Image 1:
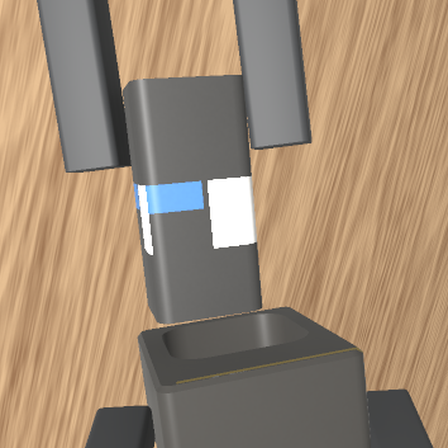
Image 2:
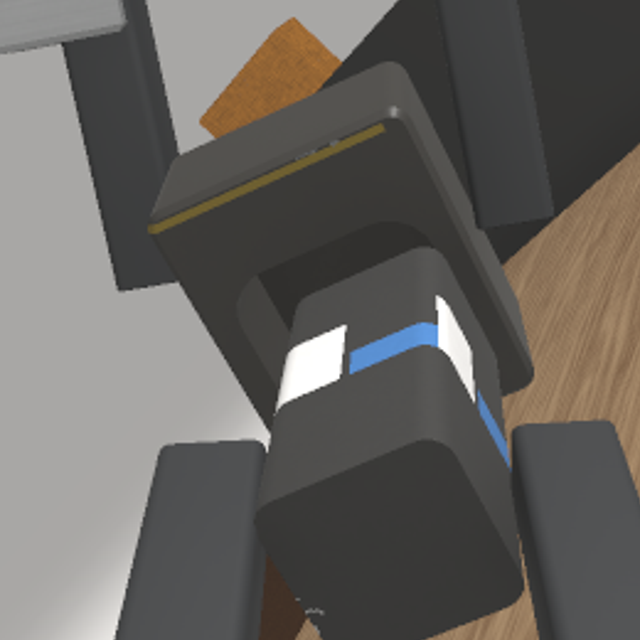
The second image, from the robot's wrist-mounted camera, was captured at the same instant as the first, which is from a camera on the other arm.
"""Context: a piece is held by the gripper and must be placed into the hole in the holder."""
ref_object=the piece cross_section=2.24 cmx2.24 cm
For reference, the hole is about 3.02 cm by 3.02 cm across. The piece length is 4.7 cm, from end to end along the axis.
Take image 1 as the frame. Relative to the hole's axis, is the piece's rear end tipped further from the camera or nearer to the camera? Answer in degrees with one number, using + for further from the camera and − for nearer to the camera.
-2

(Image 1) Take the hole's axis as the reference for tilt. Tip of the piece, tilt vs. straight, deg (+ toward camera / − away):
-2°

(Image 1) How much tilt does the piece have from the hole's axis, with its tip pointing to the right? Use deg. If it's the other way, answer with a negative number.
-2

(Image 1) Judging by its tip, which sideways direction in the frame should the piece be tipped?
Right

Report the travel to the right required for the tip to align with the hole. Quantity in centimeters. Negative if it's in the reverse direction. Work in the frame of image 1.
+0.56

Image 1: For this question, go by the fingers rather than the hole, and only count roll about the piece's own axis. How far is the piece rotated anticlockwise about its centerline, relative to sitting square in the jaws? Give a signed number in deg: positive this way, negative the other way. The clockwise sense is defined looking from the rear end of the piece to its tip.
+24

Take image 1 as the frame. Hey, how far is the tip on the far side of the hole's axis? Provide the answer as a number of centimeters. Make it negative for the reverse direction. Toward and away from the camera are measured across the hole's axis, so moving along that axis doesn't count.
-0.20

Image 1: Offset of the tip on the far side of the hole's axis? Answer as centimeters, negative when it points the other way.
-0.20

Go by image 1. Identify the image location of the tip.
(203, 305)

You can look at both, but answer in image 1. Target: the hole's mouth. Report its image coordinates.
(232, 333)

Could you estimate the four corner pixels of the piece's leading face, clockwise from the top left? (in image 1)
(146, 302), (239, 289), (266, 309), (158, 325)

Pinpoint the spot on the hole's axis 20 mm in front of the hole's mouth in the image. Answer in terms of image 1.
(221, 246)

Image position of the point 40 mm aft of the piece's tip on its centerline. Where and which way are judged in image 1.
(184, 119)

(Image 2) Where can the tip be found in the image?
(396, 338)

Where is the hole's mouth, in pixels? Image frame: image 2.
(362, 333)

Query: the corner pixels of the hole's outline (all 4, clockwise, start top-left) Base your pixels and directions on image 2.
(219, 290), (412, 205), (499, 375), (315, 451)

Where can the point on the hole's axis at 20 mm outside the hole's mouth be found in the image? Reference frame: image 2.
(361, 409)

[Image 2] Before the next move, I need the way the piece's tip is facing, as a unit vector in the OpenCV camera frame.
[0.00, -0.35, 0.94]

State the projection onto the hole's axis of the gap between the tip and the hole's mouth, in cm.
0.77 cm

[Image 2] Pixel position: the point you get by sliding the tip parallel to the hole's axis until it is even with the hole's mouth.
(395, 312)

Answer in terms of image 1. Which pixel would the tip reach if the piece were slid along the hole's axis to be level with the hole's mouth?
(207, 339)

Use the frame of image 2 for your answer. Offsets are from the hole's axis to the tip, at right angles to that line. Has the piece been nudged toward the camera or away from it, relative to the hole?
Toward it

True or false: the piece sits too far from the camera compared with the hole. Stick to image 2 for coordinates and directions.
False
